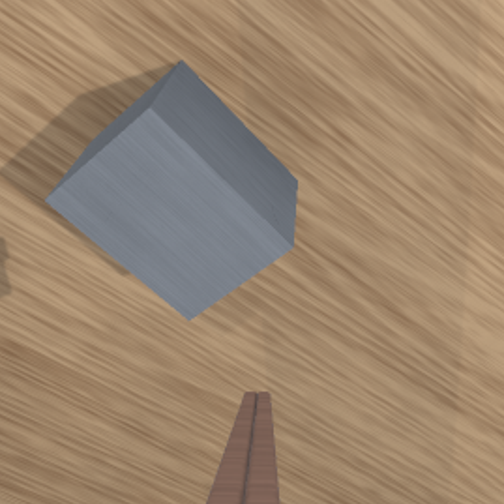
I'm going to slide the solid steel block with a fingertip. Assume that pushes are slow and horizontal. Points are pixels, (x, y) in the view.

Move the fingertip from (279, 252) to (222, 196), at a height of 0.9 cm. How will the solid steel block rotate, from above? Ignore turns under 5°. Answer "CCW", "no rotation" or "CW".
no rotation
